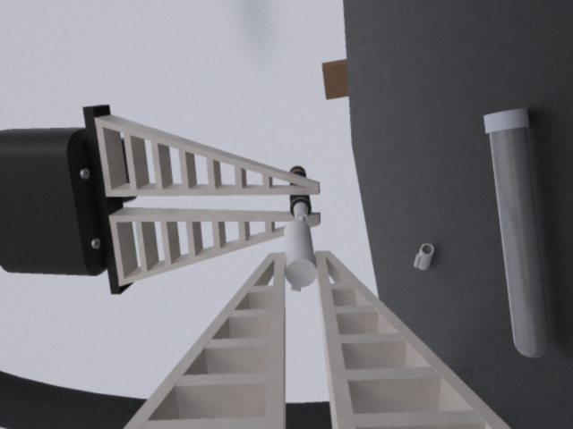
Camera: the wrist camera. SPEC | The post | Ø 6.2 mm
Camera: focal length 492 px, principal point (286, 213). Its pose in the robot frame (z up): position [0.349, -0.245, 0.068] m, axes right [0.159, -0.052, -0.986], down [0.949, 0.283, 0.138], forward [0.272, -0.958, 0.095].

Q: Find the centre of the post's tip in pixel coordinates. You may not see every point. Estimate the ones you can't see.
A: (302, 227)

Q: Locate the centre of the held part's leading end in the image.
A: (297, 231)

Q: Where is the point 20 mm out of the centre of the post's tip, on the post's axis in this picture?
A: (304, 244)

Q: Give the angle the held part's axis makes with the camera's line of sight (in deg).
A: 23 degrees

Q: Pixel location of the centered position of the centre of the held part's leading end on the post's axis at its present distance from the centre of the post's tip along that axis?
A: (303, 238)

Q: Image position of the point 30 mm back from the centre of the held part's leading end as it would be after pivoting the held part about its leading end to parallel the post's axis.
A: (299, 262)

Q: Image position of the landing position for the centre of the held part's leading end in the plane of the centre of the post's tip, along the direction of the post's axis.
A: (296, 221)

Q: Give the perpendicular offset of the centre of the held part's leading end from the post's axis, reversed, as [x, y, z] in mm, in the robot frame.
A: [2.8, -0.1, -1.9]

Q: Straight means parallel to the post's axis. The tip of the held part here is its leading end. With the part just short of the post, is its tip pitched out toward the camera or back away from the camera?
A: Out toward the camera

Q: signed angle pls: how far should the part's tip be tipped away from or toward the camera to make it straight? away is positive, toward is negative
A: +5°

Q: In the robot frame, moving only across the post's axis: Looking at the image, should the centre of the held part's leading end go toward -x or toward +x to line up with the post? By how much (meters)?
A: +x, 0.003 m

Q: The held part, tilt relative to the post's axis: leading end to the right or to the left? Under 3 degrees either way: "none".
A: none

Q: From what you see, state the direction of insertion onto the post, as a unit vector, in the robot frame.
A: [0.00, -1.00, 0.05]

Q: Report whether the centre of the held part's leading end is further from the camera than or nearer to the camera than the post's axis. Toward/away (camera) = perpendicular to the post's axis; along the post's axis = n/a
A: nearer

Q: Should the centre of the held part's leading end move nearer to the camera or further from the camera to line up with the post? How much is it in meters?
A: further, 0.003 m

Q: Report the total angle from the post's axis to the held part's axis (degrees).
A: 5 degrees
